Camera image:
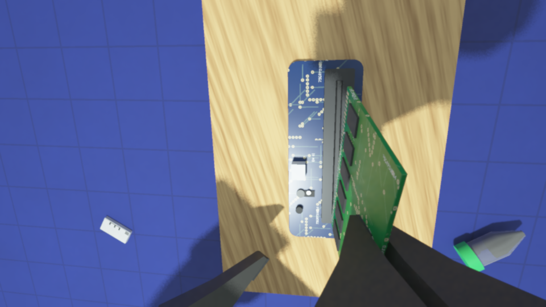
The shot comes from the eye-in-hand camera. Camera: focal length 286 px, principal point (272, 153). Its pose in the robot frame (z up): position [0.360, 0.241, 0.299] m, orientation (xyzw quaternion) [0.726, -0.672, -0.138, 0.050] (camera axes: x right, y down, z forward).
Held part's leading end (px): (339, 164)
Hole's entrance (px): (336, 151)
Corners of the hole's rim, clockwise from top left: (336, 81), (342, 81), (337, 213), (332, 213)
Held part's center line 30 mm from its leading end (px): (351, 202)
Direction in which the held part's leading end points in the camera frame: [0.01, -0.54, 0.84]
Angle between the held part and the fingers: 17°
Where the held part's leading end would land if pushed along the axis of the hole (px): (335, 149)
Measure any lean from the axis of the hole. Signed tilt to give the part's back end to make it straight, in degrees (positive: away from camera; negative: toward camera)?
-19°
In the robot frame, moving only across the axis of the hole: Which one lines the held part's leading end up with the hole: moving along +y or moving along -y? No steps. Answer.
-y
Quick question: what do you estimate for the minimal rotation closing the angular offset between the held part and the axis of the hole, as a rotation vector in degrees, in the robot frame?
[-8, 17, 0]
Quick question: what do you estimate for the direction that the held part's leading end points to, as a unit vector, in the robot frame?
[0.29, 0.13, -0.95]
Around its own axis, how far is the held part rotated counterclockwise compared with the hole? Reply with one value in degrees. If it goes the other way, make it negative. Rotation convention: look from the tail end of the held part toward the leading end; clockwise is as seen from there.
-1
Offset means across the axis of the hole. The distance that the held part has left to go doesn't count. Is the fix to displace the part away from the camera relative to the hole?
Yes
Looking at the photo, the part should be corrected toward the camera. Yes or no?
No
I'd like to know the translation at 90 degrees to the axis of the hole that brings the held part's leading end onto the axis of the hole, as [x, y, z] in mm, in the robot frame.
[-1.1, -1.3, 0.0]
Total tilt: 19°
